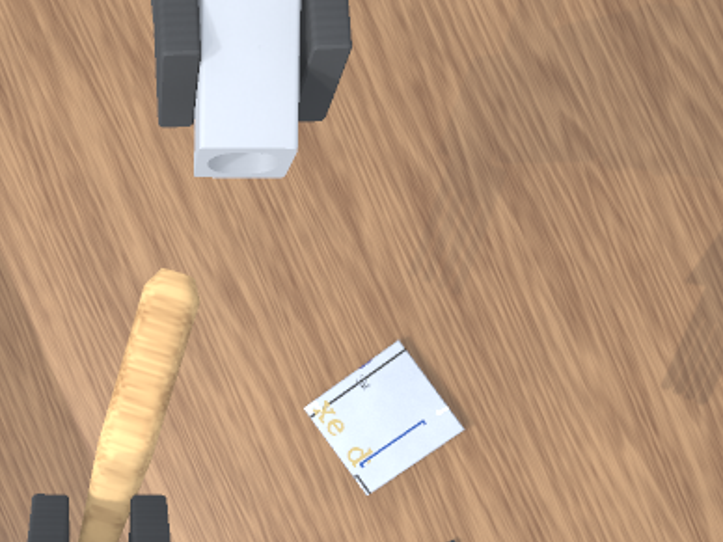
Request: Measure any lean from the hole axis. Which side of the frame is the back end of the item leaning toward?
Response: Left
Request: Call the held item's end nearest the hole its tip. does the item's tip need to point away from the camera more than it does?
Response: yes
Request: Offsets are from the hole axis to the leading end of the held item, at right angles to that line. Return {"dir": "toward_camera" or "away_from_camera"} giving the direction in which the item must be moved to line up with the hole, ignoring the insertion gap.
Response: {"dir": "away_from_camera"}
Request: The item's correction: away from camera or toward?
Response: Away from the camera.
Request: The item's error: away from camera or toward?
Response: Toward the camera.
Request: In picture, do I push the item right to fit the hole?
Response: Yes
